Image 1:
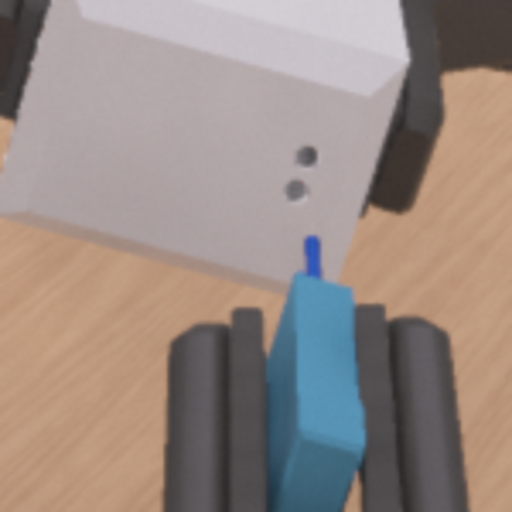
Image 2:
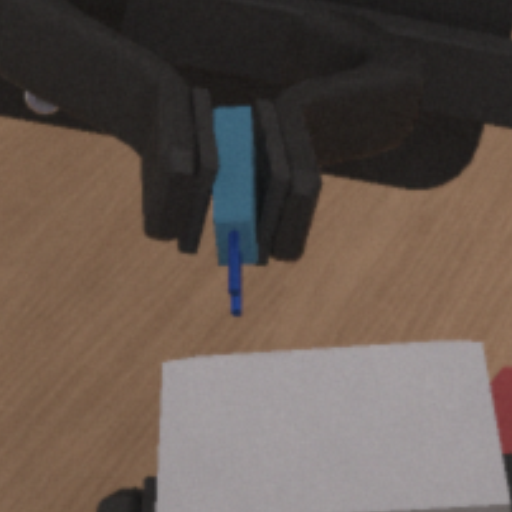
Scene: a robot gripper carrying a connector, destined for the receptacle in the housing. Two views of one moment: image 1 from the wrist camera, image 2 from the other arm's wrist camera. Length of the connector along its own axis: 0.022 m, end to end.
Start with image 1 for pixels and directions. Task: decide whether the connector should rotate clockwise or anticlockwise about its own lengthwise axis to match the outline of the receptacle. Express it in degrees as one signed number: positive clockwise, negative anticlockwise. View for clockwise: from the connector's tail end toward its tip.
0

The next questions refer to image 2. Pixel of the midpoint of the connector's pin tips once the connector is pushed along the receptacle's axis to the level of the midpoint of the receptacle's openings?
[236, 409]

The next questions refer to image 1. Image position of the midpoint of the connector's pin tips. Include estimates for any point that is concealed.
[306, 260]

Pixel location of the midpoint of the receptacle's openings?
[301, 174]

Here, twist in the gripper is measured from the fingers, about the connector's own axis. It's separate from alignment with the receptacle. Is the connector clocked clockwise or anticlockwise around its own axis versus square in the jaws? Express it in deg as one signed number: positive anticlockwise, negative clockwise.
-19

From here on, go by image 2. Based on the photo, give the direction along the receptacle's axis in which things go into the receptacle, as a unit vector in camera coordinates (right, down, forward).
[0.03, 0.55, -0.84]

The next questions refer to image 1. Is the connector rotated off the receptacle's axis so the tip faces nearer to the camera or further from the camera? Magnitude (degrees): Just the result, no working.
0°

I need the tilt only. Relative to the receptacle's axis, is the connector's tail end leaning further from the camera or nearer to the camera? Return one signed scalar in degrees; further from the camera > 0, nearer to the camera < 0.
0

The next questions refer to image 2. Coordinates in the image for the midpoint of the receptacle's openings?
[237, 408]

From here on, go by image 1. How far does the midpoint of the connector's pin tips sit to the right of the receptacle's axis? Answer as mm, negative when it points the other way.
0

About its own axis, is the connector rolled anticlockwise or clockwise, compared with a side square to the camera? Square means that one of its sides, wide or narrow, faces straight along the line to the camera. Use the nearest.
Clockwise

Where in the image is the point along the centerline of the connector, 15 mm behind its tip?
[311, 406]

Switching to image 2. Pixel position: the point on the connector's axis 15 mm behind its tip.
[234, 180]

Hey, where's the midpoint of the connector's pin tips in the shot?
[235, 303]

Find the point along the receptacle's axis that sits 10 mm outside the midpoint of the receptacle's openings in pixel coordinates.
[236, 311]

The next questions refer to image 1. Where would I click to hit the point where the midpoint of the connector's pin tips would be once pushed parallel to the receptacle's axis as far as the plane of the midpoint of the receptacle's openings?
[302, 175]
